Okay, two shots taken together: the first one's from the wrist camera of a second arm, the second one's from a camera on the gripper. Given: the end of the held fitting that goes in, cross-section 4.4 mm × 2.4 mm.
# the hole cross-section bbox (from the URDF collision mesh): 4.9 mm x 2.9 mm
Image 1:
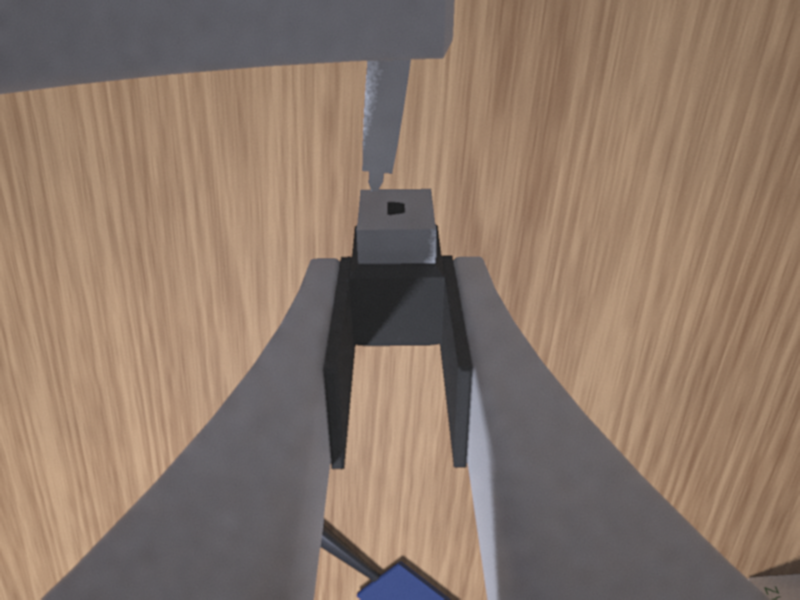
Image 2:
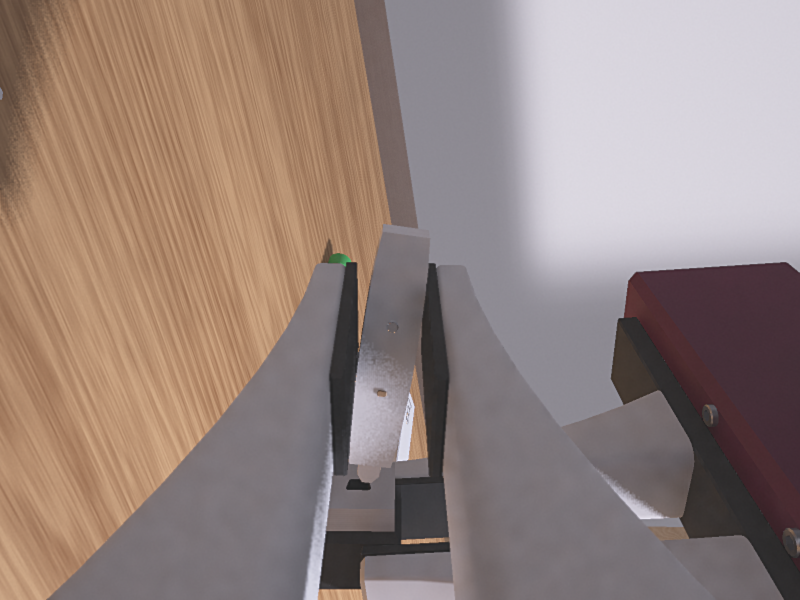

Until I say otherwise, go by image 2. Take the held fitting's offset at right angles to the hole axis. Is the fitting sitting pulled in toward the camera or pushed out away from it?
Pulled in toward the camera, 3.5 mm.

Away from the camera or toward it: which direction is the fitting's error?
Toward the camera.

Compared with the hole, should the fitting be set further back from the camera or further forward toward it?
Further back

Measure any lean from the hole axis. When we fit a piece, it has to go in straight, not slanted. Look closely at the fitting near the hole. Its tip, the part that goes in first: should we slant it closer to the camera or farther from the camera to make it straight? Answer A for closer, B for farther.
B

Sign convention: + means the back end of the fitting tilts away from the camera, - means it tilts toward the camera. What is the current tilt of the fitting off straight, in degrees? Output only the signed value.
+7

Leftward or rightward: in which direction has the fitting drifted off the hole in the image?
Rightward

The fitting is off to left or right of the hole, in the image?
Right

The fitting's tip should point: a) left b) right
b

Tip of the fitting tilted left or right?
Left
